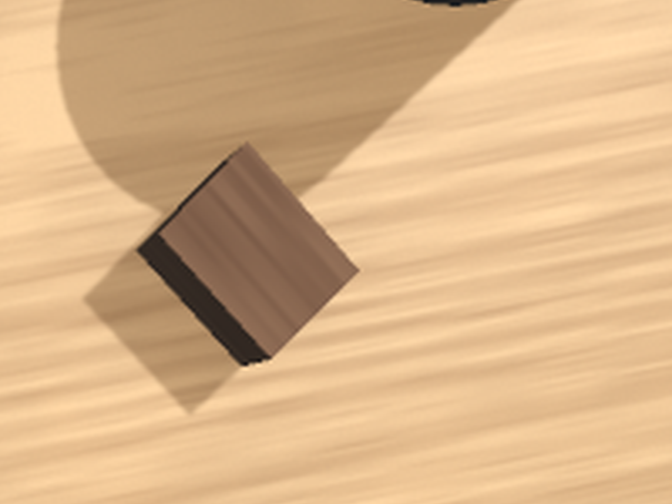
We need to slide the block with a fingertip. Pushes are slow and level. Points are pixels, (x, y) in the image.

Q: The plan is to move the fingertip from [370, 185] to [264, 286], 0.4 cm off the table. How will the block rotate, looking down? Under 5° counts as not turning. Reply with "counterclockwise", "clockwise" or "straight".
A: clockwise
